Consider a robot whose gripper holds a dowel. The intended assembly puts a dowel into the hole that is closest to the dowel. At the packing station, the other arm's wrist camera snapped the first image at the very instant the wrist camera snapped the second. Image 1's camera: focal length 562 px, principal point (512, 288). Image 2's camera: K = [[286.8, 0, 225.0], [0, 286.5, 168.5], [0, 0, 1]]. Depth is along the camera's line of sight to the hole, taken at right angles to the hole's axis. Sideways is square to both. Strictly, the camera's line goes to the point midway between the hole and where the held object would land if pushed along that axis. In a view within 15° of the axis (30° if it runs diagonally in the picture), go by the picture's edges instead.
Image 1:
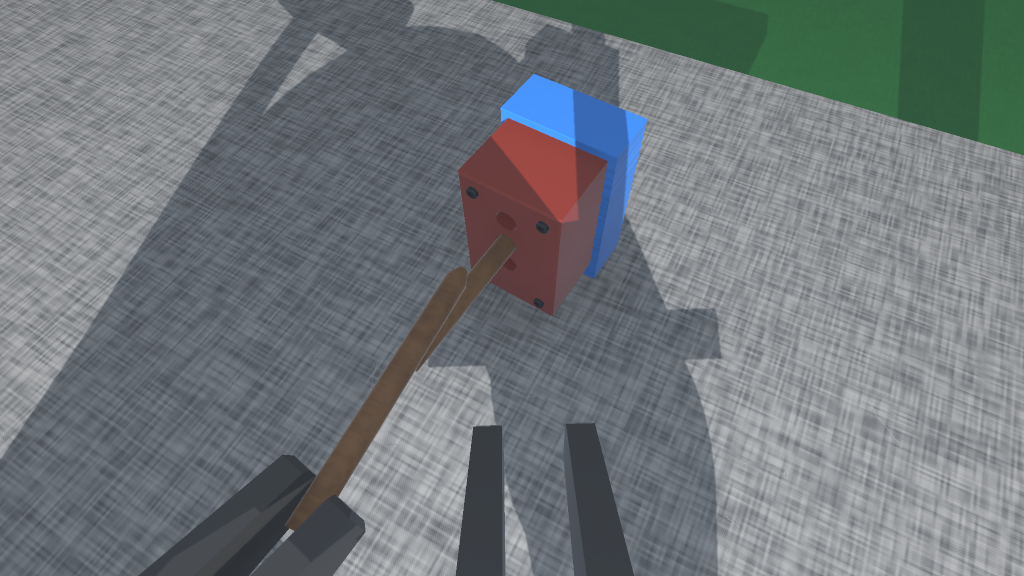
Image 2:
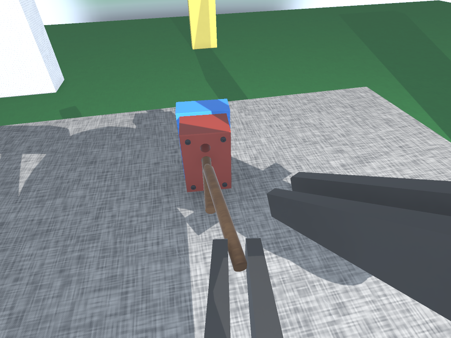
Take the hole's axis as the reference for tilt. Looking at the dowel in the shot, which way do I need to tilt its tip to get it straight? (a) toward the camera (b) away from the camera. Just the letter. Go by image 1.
a
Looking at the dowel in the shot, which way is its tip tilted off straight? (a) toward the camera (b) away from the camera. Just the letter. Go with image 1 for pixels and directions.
b
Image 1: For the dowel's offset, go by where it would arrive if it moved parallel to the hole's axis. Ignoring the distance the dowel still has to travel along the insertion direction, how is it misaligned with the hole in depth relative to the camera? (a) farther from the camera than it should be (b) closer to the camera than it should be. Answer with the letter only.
b
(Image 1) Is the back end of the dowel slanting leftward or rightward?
It slants rightward.
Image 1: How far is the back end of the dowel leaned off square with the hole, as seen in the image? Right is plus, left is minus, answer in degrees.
7°
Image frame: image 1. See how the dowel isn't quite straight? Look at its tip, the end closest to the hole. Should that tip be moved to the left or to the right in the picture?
Right
